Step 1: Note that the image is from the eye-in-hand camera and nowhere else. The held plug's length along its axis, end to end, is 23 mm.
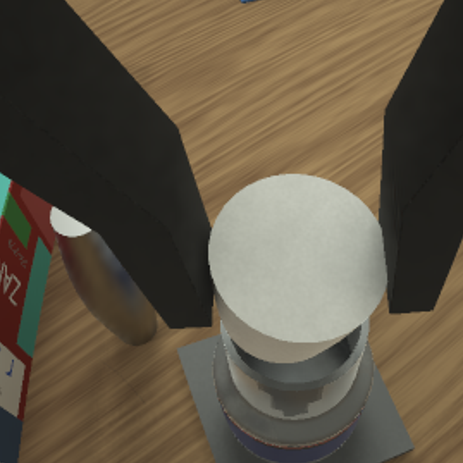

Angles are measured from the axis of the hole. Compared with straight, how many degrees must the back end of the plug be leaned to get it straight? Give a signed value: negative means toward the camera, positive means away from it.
+6.1°
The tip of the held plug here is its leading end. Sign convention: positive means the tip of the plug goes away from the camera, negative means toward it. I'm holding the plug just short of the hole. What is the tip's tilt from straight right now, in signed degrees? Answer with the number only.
6.1
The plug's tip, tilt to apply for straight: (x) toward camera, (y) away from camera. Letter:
x
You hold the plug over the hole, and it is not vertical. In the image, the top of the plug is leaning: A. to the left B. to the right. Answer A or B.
B
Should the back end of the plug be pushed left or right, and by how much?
Left, 8.0°
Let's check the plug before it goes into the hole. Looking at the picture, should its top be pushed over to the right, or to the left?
Left
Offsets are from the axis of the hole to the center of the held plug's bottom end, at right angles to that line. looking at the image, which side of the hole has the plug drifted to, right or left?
left
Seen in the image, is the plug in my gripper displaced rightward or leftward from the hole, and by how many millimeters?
Leftward, 3 mm
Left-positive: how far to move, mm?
-3 mm
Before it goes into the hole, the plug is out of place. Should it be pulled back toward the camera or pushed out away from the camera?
Pushed out
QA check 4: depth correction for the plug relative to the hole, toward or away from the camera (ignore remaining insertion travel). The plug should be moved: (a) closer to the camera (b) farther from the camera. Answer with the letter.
b
